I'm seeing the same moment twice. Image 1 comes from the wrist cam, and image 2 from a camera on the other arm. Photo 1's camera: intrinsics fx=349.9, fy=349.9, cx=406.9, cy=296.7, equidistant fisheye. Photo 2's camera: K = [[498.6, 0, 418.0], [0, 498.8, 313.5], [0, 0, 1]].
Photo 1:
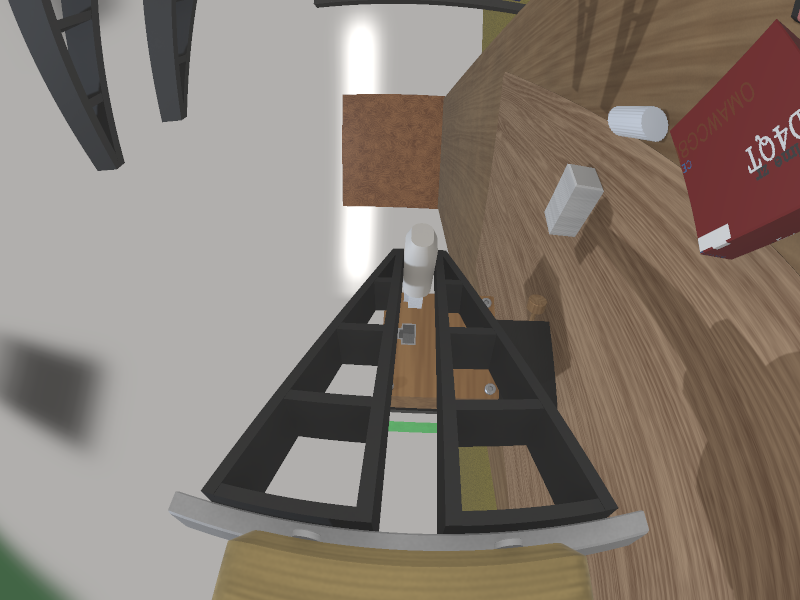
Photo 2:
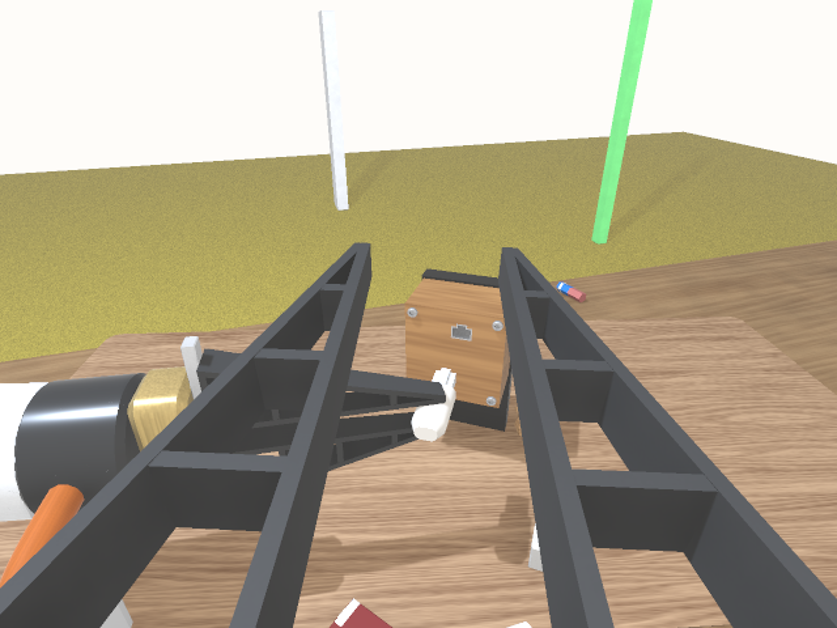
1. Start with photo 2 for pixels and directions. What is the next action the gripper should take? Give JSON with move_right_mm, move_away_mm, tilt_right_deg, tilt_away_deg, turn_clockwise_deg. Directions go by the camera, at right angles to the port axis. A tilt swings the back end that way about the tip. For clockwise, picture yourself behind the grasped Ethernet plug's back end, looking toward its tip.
{"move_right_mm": -2.7, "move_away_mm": -1.7, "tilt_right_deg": -4, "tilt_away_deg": -1, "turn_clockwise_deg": 0}
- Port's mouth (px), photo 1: [408, 334]
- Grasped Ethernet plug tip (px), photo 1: [414, 298]
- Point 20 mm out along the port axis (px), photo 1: [409, 321]
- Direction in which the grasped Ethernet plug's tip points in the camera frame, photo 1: [-0.04, 0.50, 0.86]
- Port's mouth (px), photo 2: [461, 333]
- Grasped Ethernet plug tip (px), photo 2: [446, 375]
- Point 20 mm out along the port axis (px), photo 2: [453, 349]
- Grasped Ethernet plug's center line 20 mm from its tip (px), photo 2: [438, 398]
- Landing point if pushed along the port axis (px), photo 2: [464, 337]
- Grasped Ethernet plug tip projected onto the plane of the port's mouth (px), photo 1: [412, 331]
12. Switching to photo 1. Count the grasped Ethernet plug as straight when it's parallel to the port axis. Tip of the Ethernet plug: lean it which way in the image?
Right
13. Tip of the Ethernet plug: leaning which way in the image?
Left
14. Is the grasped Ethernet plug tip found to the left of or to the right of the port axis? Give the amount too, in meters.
0.002 m right
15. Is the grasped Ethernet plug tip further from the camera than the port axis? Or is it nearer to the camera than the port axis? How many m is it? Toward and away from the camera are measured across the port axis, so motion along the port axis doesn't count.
0.002 m further
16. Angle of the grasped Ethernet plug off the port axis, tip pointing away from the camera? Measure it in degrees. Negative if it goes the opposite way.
-3
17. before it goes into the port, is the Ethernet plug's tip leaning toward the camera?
yes
